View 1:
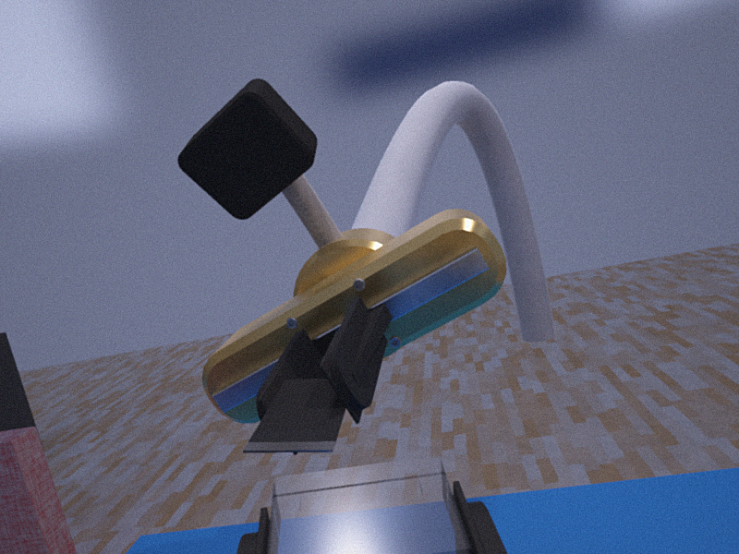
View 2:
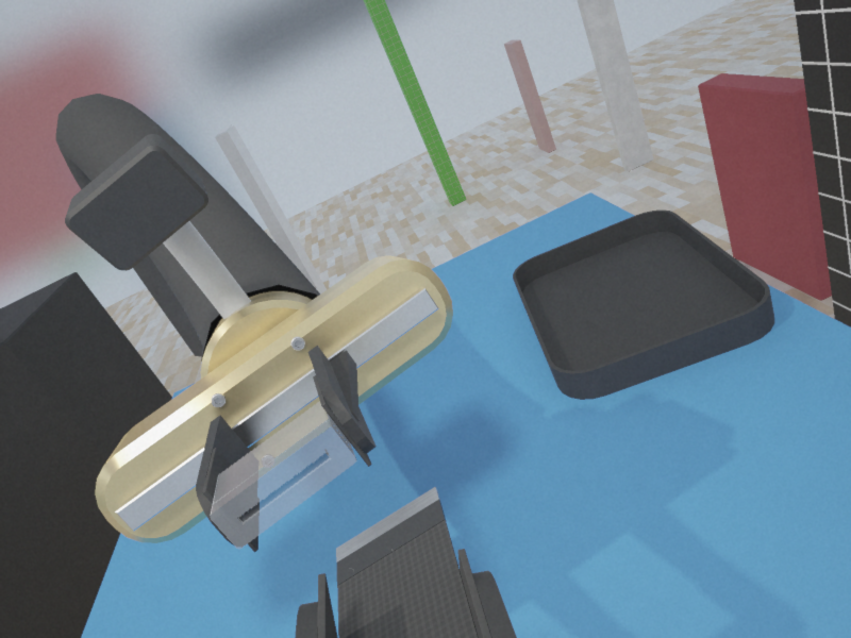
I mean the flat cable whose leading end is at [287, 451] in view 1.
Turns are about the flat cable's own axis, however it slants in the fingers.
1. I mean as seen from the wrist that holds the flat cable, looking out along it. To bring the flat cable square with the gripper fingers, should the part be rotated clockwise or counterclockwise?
clockwise
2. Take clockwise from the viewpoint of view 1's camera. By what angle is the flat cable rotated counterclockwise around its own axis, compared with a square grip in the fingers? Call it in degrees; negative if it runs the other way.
-26.8
